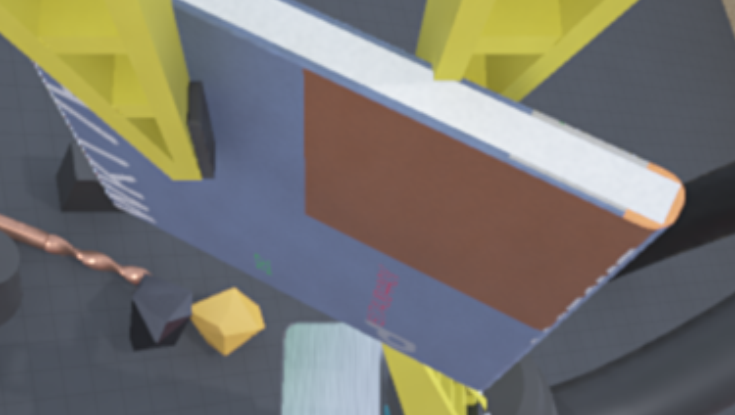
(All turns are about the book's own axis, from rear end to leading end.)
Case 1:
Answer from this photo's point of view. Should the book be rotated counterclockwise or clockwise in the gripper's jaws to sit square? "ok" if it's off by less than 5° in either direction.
Counterclockwise
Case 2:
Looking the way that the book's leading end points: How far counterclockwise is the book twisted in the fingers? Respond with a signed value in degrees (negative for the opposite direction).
-29
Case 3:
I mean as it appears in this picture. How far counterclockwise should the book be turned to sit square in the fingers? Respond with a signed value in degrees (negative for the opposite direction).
+29
